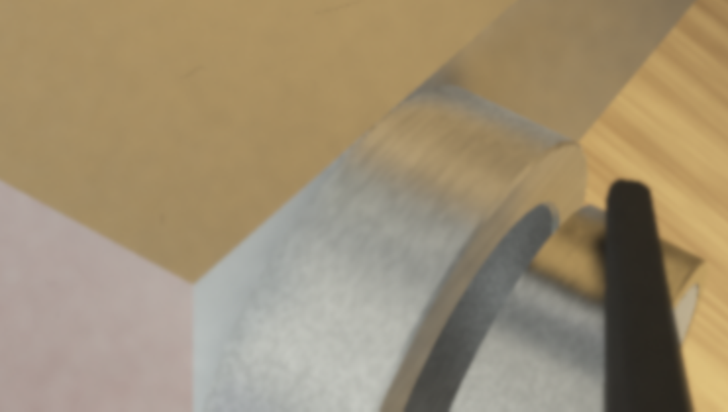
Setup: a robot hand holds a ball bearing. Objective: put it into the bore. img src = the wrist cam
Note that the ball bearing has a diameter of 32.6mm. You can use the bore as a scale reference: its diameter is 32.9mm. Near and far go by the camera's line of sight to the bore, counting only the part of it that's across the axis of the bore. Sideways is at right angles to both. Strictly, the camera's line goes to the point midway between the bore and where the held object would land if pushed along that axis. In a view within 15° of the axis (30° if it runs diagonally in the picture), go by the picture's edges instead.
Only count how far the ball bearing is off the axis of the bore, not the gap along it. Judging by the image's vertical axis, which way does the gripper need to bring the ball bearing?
Down

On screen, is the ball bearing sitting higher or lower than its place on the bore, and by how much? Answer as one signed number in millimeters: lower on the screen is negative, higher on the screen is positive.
+1 mm

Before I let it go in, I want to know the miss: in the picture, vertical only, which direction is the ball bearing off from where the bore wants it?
Up

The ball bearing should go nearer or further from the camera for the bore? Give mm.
Further, 7 mm.

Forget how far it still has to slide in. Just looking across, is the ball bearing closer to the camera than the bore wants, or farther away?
closer
